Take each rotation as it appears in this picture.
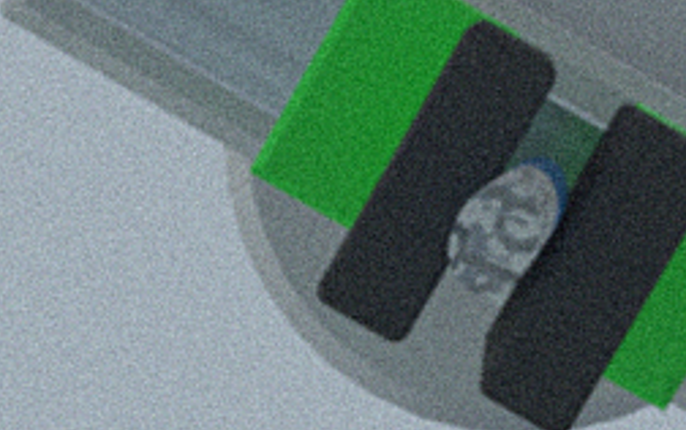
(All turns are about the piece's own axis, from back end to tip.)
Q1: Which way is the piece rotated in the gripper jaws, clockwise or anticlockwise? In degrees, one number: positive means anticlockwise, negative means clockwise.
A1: 7.2
